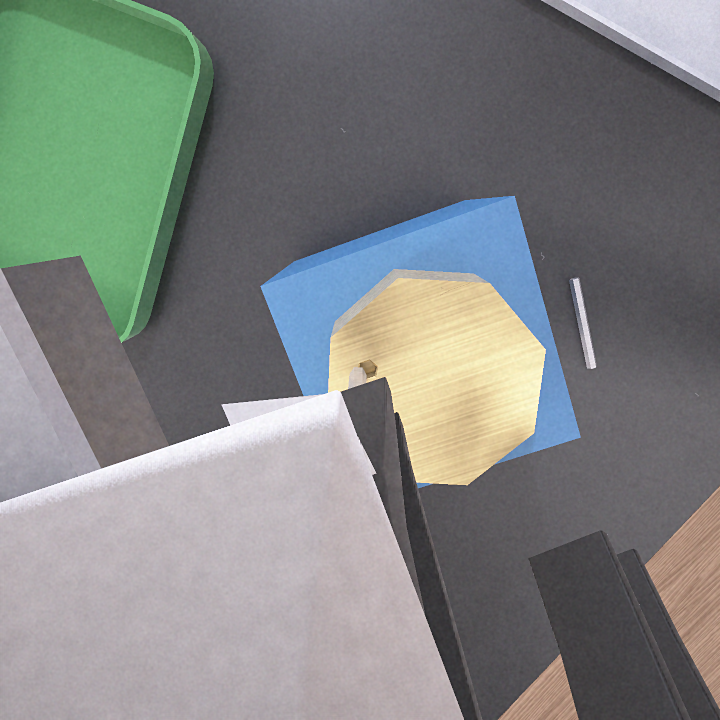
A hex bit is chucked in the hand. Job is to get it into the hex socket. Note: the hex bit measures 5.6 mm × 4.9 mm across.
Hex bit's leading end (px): [357, 374]
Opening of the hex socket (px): [367, 370]
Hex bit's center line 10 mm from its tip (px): [357, 382]
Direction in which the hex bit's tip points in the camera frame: [0.01, -0.25, 0.97]
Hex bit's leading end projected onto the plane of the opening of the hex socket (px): [357, 373]

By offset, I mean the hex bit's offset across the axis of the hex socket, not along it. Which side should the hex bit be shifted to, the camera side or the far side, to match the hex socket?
The camera side, 1.3 mm.

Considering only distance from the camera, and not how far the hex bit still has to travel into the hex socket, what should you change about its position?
Move it closer to the camera

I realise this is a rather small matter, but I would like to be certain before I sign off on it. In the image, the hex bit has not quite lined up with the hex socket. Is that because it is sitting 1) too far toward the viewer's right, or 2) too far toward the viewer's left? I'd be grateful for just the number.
2

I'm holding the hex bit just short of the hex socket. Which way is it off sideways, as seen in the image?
Left.

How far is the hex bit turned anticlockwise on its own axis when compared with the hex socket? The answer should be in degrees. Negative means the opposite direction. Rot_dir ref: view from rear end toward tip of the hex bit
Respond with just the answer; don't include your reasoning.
-23

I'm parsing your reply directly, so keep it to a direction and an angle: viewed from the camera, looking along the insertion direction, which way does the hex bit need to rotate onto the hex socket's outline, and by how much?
counterclockwise 23°
